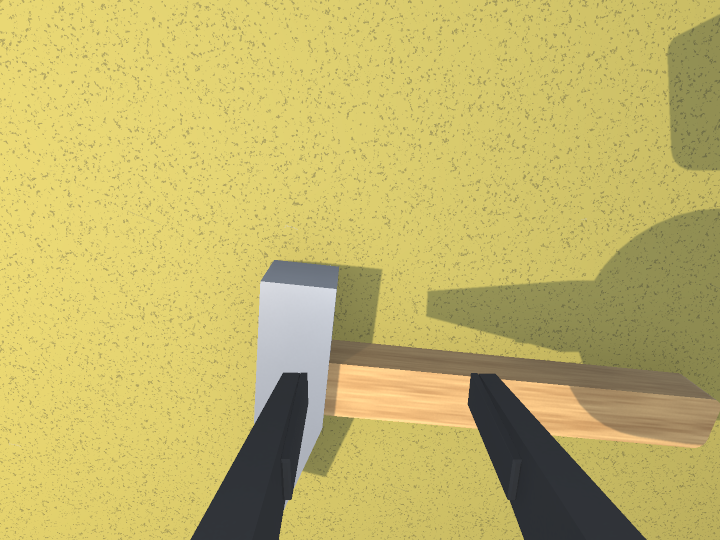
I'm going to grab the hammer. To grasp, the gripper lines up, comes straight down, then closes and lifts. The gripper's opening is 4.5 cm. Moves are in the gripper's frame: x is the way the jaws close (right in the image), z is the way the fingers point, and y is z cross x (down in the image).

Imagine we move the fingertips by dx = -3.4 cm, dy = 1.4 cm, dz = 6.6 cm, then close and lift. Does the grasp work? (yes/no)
yes
